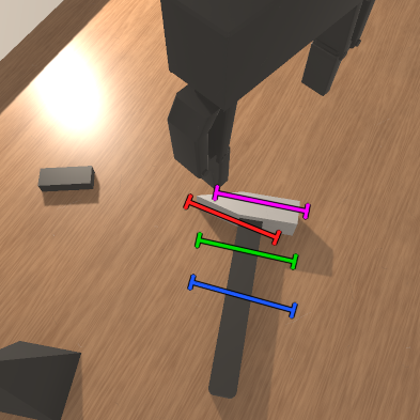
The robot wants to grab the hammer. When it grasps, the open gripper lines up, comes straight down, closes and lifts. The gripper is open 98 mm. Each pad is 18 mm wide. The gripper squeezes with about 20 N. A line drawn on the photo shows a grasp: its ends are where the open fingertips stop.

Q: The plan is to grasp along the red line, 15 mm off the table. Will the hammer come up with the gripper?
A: Yes
